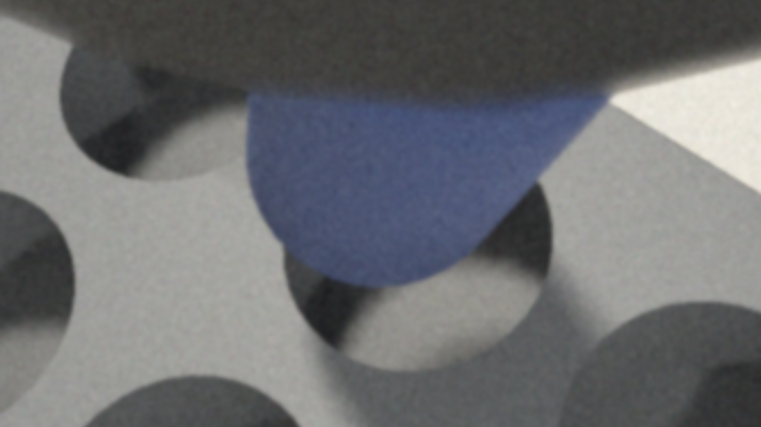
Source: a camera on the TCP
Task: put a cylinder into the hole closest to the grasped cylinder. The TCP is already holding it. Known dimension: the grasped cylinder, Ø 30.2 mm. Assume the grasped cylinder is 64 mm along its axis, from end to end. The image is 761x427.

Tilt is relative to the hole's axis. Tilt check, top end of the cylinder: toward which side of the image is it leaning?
Right
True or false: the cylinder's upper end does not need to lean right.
true
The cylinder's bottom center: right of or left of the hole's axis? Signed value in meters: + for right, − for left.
-0.0013
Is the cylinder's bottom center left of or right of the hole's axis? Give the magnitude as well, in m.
0.0013 m left
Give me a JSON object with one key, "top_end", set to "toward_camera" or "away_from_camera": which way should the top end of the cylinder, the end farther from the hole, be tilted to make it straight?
{"top_end": "away_from_camera"}
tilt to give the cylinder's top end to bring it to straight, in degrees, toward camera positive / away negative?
-18°
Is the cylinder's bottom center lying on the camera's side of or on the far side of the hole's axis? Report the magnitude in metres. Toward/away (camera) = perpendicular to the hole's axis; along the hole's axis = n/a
0.0019 m to the far side
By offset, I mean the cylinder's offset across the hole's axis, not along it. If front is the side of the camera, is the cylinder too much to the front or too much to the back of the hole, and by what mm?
Too much to the back, 1.9 mm.
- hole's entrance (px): (416, 238)
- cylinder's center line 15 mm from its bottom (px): (393, 122)
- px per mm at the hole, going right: 8.0
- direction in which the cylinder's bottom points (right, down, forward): [-0.14, 0.35, 0.93]
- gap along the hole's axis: 0.0191 m
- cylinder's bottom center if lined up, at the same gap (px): (393, 167)
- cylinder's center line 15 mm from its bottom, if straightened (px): (355, 90)
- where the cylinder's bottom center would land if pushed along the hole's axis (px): (402, 228)
